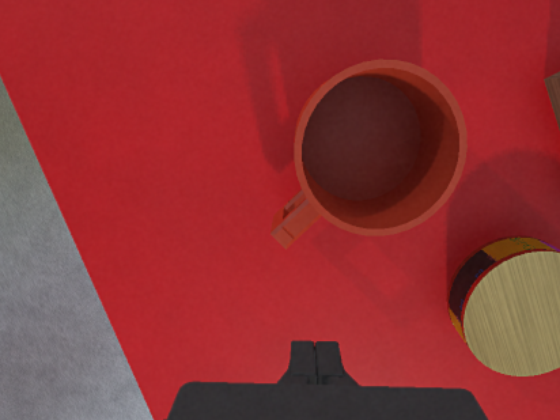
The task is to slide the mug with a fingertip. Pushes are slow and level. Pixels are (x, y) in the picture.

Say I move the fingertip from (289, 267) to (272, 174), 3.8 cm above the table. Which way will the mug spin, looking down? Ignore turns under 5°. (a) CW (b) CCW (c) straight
a
